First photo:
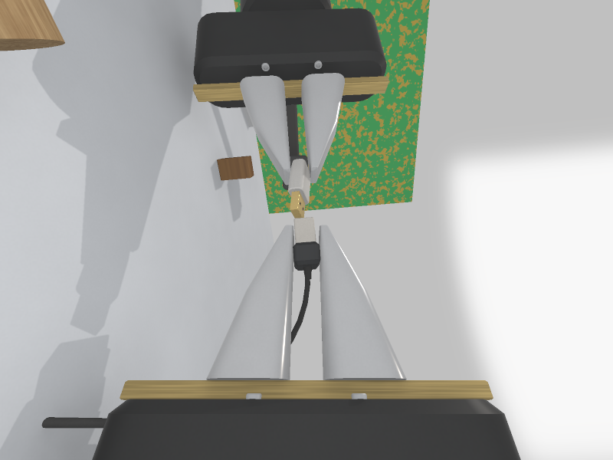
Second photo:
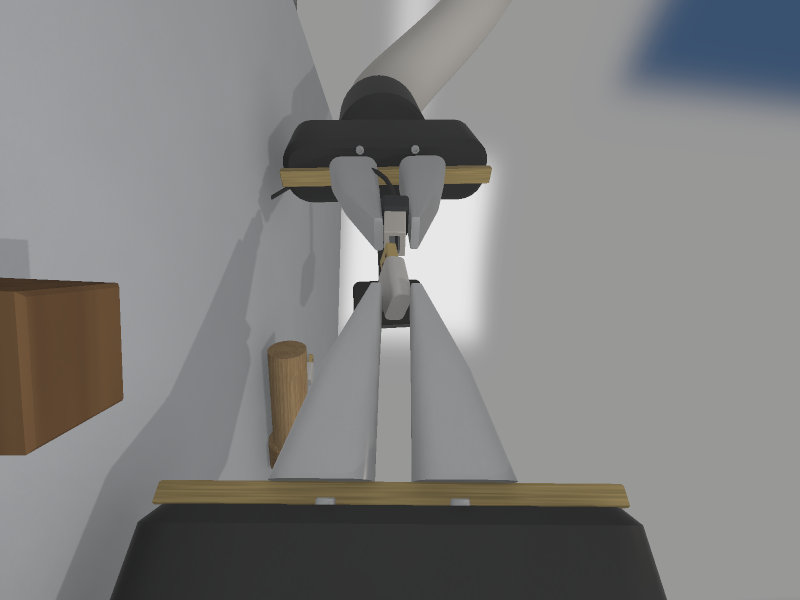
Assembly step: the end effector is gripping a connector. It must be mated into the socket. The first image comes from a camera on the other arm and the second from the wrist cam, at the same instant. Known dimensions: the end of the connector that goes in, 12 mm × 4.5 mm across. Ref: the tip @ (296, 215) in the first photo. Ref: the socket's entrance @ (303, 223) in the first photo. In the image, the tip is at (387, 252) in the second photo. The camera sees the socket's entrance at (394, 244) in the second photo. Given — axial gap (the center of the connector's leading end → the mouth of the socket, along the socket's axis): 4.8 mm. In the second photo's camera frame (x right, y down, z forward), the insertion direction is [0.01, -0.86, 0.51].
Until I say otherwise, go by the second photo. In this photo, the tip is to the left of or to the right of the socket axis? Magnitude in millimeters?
3.2 mm left
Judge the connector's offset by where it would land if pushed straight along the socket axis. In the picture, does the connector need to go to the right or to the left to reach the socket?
It needs to go to the right.
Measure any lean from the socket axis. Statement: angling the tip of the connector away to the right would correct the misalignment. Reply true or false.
true
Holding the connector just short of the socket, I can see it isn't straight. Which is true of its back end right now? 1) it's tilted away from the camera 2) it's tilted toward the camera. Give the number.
2
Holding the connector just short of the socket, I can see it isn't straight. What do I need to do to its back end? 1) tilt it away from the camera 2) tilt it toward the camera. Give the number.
1
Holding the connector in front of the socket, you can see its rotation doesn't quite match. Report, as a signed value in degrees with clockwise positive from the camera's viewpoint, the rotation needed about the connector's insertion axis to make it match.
-17 degrees
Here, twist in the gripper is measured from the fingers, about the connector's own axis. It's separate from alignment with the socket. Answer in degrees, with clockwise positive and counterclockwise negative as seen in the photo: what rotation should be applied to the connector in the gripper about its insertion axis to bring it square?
-16°
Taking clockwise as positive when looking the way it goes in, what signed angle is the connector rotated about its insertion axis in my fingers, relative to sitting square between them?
16°
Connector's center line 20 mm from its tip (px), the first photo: (299, 186)
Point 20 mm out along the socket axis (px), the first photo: (300, 189)
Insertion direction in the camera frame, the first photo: [0.09, 0.95, -0.31]
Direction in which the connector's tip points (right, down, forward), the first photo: [-0.06, 0.87, -0.49]
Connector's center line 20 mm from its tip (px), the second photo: (393, 282)
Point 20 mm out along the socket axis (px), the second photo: (393, 279)
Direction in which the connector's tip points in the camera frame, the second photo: [-0.15, -0.74, 0.66]
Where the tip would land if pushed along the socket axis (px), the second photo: (387, 244)
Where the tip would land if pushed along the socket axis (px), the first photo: (297, 223)
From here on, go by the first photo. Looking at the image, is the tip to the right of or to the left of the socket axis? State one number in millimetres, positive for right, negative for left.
-3.2
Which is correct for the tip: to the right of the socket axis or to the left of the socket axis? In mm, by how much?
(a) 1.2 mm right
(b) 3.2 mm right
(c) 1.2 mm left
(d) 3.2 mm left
d
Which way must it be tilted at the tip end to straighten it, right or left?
right
